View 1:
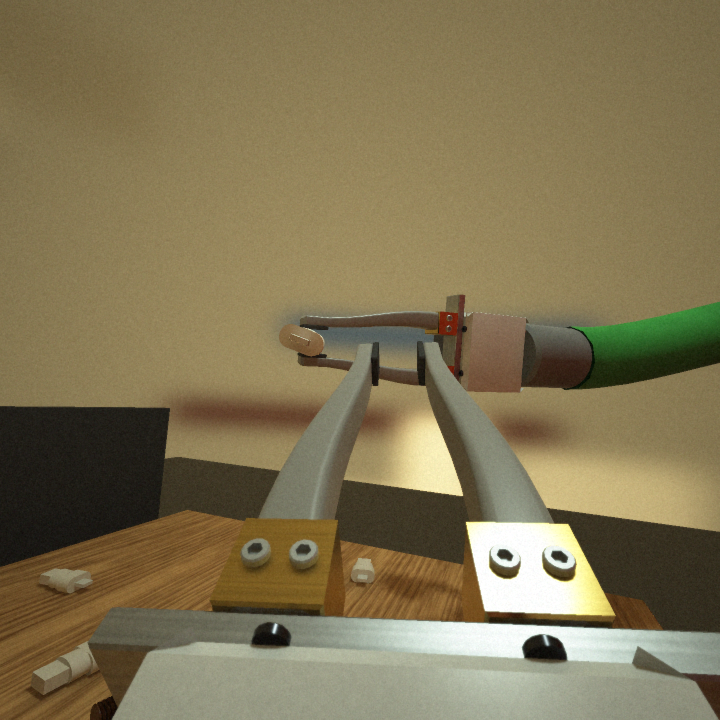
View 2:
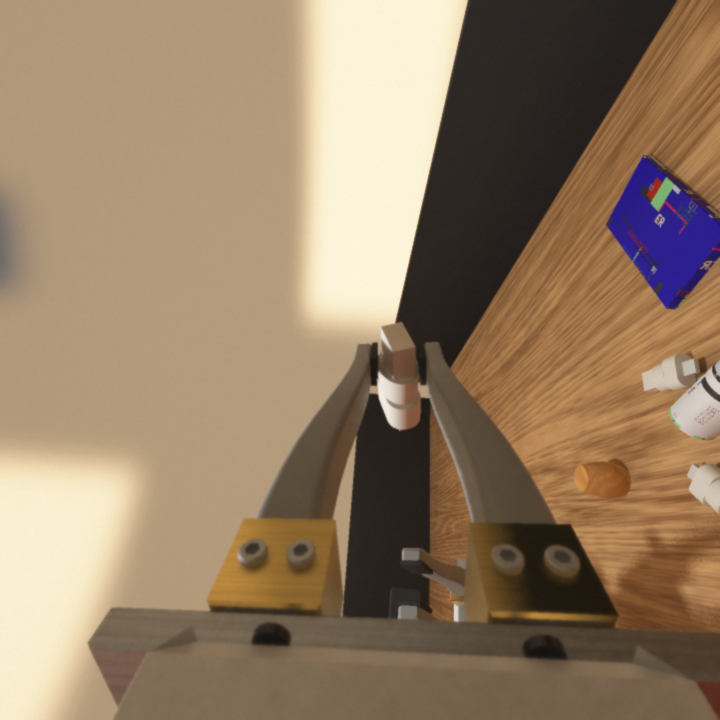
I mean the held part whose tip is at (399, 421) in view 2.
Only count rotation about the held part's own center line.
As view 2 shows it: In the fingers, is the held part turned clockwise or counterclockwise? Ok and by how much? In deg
17° counterclockwise
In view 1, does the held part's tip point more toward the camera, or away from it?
toward
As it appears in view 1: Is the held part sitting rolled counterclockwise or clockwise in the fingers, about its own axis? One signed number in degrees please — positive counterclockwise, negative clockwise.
-17
